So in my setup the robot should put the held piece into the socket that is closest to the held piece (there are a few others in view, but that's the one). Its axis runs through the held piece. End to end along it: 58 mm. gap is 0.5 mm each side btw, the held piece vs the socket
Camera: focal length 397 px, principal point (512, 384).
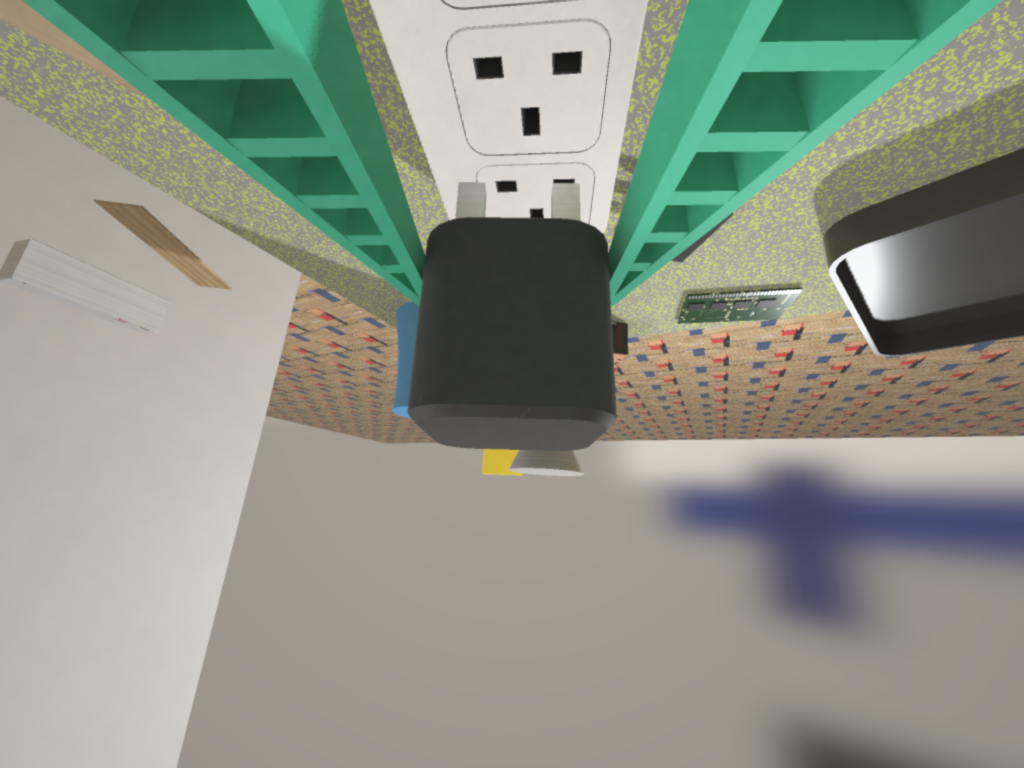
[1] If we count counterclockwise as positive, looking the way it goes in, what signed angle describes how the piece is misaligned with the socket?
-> -5°
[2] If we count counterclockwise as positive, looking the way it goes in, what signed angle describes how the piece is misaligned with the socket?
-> -5°
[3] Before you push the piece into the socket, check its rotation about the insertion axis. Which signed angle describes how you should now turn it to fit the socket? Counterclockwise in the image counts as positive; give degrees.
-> +5°
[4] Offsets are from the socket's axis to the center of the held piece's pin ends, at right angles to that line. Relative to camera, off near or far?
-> Near
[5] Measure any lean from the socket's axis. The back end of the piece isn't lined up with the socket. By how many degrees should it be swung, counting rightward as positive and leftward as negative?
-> -2°
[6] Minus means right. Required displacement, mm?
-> -0.7 mm
